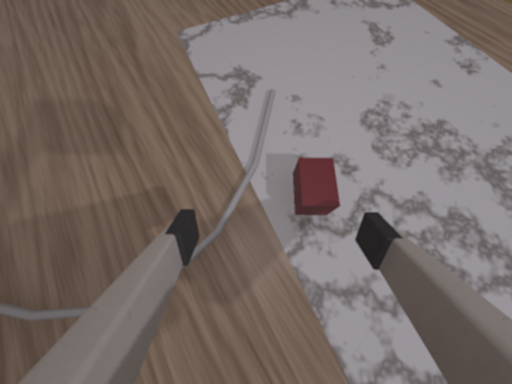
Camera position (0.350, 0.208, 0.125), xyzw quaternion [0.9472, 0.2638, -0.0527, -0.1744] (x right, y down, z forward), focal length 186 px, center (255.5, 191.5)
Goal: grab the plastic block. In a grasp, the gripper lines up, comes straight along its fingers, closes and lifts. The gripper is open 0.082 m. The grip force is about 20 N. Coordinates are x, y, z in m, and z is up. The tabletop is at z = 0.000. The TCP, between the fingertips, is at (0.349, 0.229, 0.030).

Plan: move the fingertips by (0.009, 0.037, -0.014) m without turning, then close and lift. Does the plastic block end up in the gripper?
Yes.

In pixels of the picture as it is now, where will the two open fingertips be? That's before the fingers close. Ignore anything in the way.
(251, 185) and (381, 187)

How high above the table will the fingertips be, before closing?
0.017 m
